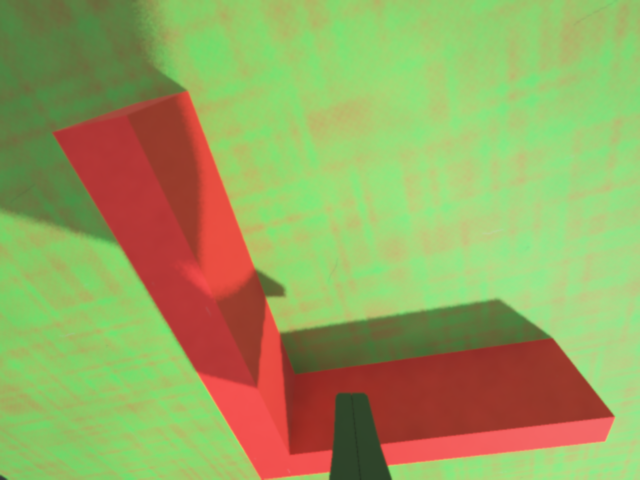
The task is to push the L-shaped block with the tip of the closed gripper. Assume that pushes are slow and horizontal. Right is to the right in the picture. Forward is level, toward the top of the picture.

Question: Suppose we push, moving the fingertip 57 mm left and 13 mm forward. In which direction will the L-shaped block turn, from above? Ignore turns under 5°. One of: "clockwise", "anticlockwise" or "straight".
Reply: straight

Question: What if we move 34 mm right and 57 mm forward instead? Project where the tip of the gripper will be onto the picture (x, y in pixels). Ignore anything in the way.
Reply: (502, 247)

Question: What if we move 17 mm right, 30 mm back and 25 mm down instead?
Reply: (382, 387)
